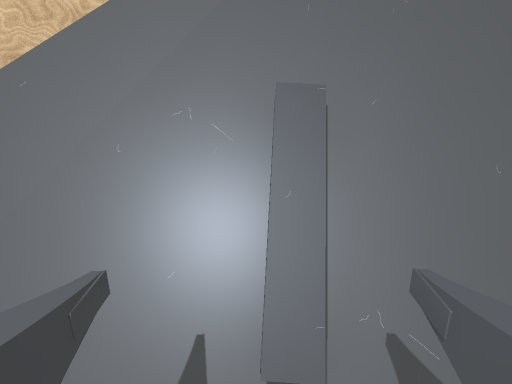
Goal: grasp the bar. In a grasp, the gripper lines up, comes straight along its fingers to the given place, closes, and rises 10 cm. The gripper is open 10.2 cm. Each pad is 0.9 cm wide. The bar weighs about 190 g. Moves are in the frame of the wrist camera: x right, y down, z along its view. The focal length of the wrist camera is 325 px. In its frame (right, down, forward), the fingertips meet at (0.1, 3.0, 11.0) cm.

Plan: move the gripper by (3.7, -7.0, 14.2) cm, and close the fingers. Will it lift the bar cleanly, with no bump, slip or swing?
Yes

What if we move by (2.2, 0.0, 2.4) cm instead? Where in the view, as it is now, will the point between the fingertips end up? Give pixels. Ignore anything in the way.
(310, 264)

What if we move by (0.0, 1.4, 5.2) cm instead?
(258, 279)
